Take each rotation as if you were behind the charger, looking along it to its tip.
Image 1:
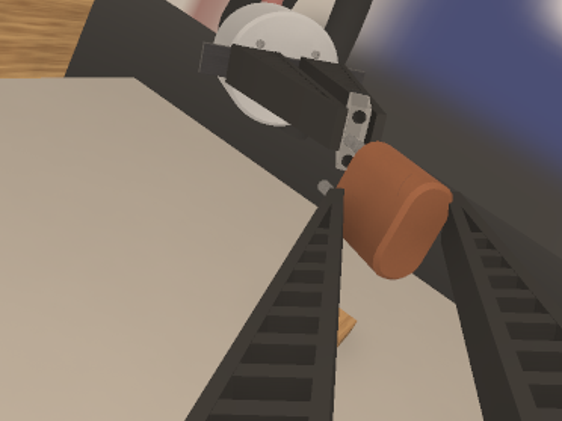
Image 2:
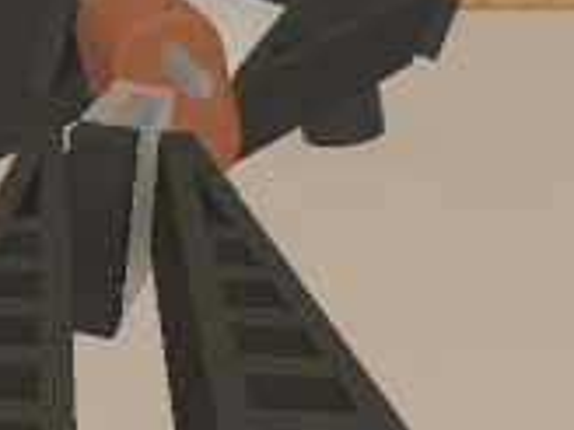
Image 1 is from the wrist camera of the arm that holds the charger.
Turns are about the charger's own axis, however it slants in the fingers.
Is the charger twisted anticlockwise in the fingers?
no
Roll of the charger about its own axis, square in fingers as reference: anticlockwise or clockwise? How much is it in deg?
32° clockwise
